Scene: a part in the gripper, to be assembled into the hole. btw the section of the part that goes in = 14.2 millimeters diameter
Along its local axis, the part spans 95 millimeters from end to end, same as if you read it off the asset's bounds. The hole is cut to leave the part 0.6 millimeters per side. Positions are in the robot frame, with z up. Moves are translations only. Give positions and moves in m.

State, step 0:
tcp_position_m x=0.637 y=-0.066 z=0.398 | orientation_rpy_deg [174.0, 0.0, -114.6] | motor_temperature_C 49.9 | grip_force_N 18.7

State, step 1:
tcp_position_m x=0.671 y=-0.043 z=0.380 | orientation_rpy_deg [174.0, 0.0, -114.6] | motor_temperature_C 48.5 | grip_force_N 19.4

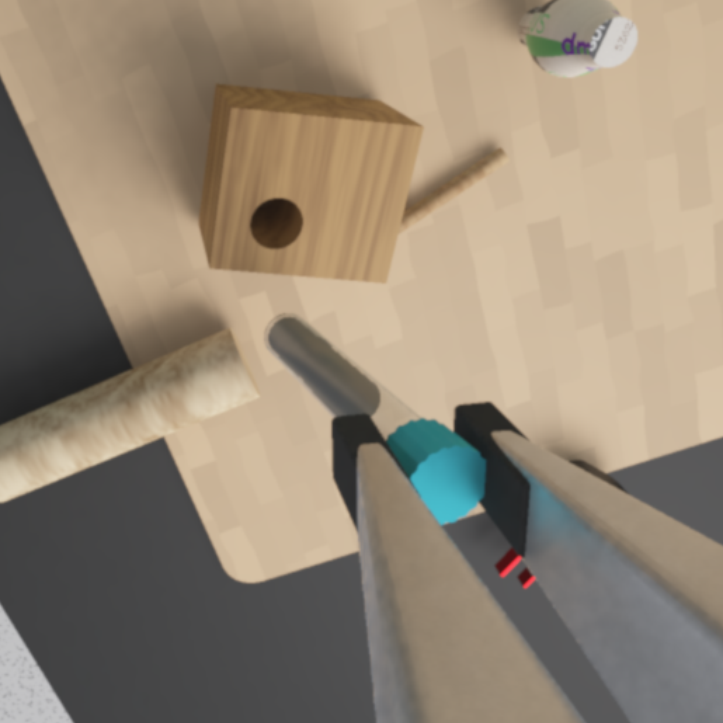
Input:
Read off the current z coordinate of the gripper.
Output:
0.380
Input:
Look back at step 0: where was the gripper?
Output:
x=0.637 y=-0.066 z=0.398
